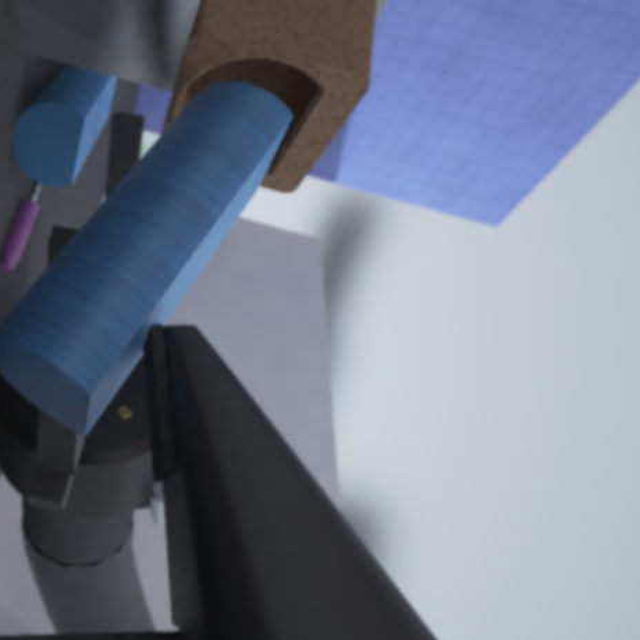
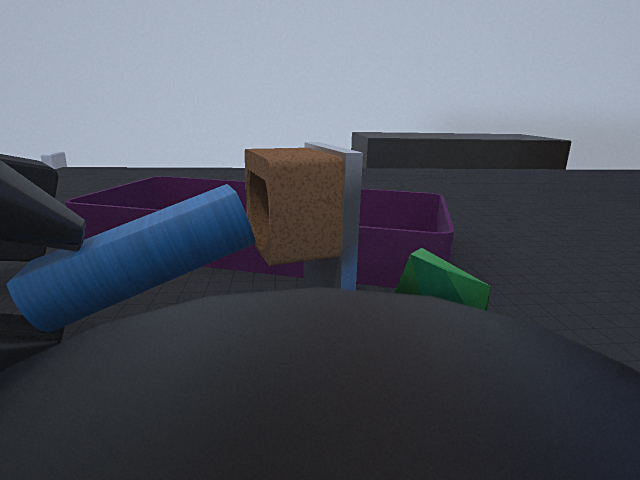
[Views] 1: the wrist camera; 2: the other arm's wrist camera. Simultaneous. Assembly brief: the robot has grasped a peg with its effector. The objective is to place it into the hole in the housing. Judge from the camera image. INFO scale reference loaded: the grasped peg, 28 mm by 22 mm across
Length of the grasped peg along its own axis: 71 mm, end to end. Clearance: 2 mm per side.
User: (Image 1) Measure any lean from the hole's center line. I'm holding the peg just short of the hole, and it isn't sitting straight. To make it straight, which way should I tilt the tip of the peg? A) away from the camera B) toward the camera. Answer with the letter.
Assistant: B
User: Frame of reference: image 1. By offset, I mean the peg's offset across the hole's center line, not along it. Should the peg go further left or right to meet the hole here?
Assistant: right
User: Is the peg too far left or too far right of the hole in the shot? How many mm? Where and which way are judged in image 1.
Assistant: Left, 1 mm
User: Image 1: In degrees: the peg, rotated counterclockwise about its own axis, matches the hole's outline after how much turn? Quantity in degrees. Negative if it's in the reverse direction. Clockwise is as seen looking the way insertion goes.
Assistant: -4
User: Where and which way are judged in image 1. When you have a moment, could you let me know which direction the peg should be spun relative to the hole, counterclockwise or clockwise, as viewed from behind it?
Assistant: Clockwise
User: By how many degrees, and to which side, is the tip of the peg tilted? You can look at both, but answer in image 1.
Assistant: 18° to the right
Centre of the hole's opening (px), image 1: (248, 123)
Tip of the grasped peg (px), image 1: (239, 141)
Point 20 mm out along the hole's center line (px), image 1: (234, 193)
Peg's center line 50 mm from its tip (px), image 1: (116, 303)
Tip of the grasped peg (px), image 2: (239, 208)
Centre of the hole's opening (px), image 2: (256, 203)
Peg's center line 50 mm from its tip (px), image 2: (100, 265)
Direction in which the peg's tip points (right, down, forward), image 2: [0.89, -0.40, 0.23]
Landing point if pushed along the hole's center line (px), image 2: (256, 206)
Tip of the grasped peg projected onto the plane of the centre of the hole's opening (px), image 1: (244, 121)
